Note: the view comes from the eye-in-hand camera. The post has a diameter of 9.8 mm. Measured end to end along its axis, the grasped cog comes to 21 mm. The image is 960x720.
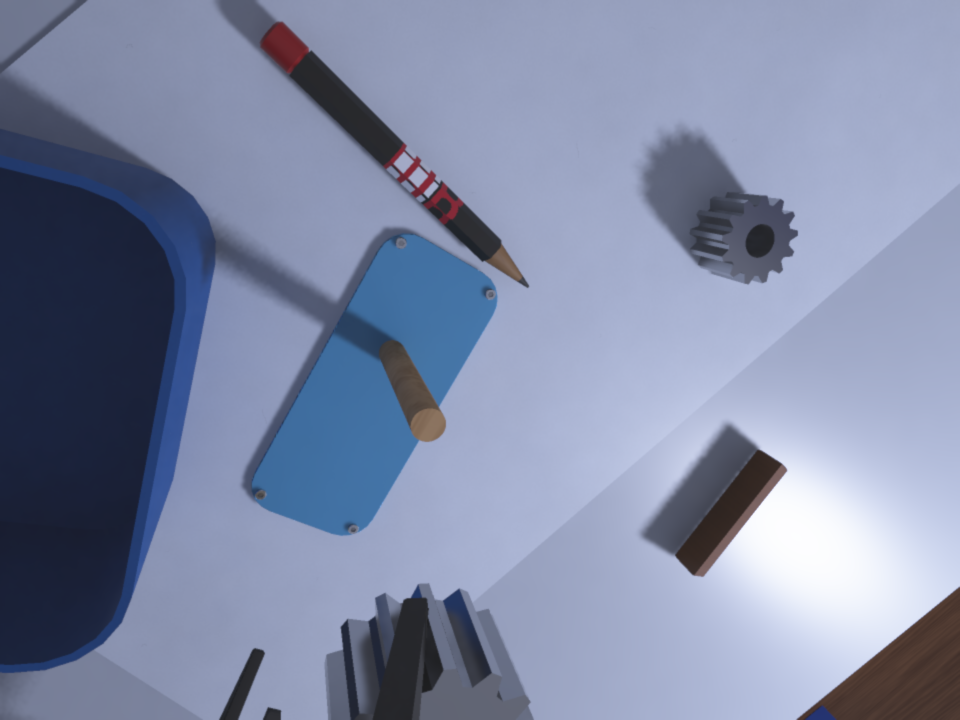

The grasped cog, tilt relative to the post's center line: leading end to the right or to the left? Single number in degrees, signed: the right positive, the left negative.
0
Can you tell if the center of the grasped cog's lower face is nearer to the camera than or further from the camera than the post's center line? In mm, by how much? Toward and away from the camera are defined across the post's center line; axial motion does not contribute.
Further, 14.9 mm
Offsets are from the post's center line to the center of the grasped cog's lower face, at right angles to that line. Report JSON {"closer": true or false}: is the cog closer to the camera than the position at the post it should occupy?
{"closer": false}
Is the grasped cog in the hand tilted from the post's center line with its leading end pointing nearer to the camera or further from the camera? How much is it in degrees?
0 degrees
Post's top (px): (428, 425)
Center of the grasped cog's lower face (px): (414, 660)
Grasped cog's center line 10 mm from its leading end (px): (424, 700)
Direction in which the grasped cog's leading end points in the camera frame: [-0.27, -0.29, 0.92]
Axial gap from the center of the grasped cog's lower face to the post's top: 62.9 mm
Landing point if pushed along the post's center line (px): (374, 497)
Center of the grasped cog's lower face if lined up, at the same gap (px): (494, 556)
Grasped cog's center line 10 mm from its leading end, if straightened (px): (424, 700)
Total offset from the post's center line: 25.1 mm
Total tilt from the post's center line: 0 degrees
